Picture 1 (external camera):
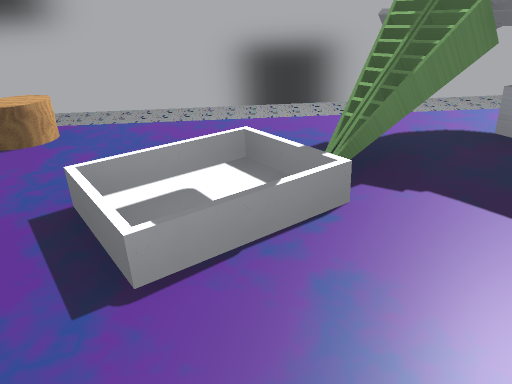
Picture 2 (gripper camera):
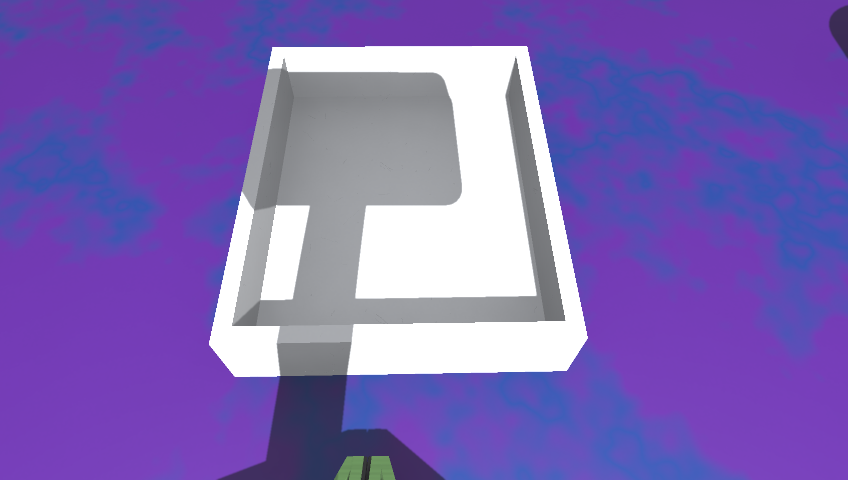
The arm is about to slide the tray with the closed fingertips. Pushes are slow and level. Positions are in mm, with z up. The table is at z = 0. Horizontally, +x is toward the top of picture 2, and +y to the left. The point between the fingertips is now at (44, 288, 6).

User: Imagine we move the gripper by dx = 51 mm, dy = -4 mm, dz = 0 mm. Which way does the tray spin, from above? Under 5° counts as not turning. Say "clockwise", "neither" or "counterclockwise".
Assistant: neither

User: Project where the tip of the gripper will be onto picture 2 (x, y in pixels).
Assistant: (394, 264)

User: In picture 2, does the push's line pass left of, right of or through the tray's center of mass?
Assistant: Through it
